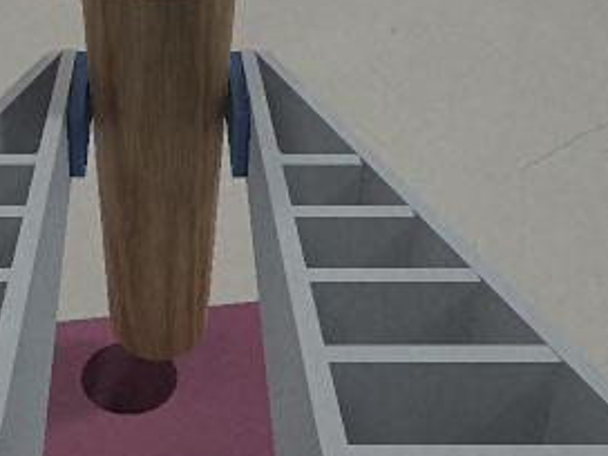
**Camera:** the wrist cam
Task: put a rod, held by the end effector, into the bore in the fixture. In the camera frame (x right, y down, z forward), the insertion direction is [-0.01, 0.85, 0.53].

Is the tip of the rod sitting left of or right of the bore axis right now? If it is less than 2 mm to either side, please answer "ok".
right
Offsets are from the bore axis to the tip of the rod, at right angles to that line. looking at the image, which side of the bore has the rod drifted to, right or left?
right
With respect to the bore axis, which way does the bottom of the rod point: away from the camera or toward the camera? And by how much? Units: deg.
away, 21°
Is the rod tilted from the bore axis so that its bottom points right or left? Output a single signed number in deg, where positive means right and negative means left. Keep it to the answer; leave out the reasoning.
1
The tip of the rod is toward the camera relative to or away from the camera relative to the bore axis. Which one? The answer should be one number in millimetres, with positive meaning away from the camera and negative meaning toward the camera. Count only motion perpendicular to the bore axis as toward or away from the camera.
-1
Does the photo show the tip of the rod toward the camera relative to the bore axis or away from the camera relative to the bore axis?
toward
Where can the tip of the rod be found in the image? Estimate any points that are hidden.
[158, 316]
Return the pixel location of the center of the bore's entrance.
[129, 376]
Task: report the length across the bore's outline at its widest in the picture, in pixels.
97 px
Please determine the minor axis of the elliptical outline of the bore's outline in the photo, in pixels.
73 px
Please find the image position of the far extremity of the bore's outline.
[129, 341]
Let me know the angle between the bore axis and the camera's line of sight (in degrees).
43°
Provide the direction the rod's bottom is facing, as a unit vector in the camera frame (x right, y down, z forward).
[0.00, 0.60, 0.80]
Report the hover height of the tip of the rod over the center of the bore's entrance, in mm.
14 mm
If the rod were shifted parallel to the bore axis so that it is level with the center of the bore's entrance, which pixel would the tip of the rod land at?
[158, 380]
